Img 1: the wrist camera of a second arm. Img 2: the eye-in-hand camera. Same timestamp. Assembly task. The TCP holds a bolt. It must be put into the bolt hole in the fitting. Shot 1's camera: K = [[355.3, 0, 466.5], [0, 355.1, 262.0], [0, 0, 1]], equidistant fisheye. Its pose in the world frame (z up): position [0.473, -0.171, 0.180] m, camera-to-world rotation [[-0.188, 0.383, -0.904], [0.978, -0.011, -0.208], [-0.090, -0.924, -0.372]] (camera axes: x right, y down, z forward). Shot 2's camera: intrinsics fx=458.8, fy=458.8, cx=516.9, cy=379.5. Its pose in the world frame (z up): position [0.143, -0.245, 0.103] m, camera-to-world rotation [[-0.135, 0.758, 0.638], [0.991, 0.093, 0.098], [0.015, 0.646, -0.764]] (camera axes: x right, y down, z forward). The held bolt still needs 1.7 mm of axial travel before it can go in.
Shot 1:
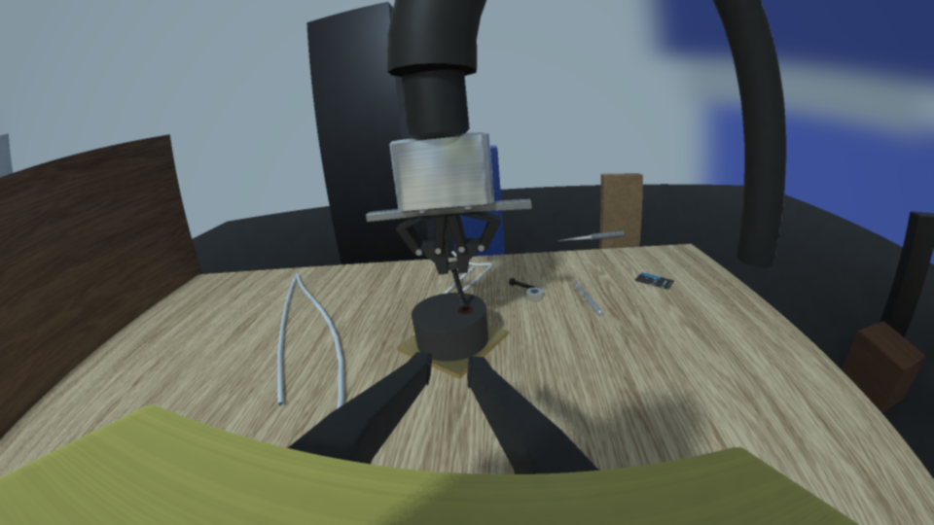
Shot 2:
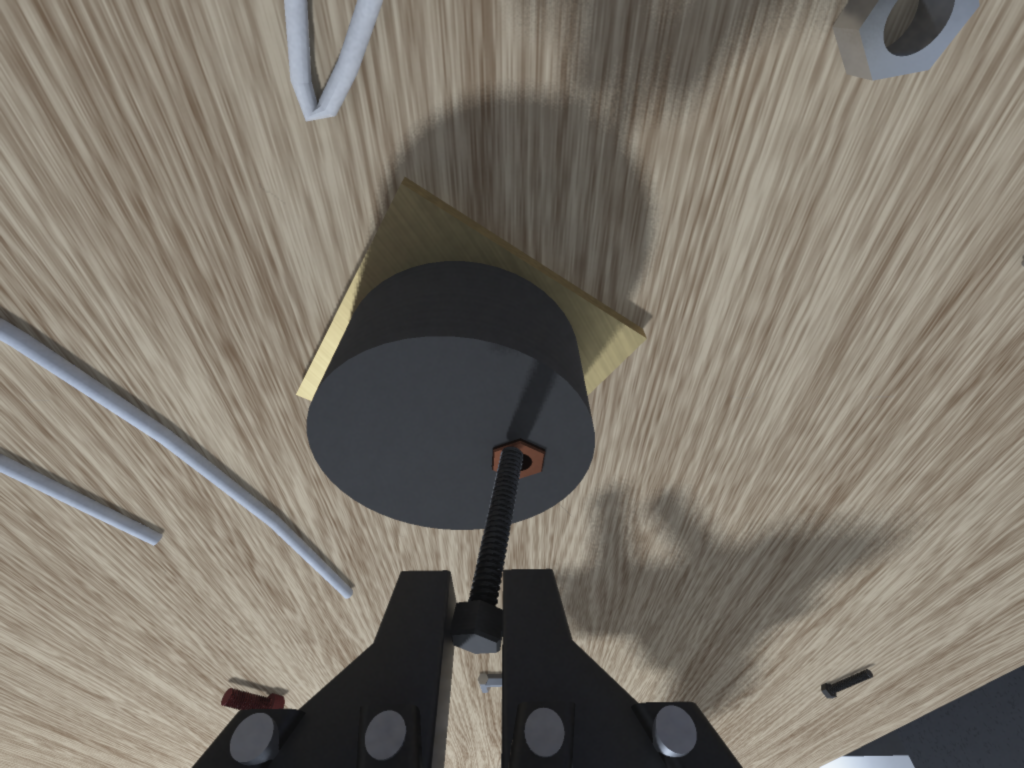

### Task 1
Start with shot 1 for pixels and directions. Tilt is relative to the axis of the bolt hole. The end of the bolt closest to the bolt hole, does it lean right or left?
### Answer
It leans right.
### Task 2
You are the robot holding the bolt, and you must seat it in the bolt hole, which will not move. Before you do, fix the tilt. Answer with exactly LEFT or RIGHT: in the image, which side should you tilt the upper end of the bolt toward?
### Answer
RIGHT
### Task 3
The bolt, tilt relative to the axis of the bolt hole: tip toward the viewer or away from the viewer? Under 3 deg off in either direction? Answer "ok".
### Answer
ok
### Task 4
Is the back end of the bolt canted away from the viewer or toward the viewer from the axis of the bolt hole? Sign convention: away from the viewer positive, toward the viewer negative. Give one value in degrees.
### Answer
1
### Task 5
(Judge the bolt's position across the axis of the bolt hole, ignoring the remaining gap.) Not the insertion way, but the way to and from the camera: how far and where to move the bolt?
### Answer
5.2 mm closer to the camera
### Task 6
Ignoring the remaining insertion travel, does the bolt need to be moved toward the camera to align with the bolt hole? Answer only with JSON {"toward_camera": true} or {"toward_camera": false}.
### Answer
{"toward_camera": true}
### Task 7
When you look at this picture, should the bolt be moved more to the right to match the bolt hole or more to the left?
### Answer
right
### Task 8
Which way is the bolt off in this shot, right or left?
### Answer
It's off to the left.
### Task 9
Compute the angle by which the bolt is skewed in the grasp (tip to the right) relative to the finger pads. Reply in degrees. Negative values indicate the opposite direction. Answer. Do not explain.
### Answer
9
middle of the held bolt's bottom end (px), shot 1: (464, 304)
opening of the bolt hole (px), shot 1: (465, 308)
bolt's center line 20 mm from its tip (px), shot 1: (457, 283)
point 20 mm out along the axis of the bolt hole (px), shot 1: (463, 287)
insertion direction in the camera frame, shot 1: [0.09, 0.92, 0.37]
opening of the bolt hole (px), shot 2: (518, 462)
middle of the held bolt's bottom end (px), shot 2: (512, 453)
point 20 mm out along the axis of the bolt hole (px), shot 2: (519, 543)
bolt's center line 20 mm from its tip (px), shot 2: (496, 535)
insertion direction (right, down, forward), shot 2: [-0.01, -0.65, 0.76]
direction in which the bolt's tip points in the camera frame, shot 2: [0.14, -0.63, 0.76]
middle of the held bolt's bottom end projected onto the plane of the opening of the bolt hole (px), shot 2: (512, 447)
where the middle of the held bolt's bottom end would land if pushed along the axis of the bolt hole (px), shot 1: (464, 306)
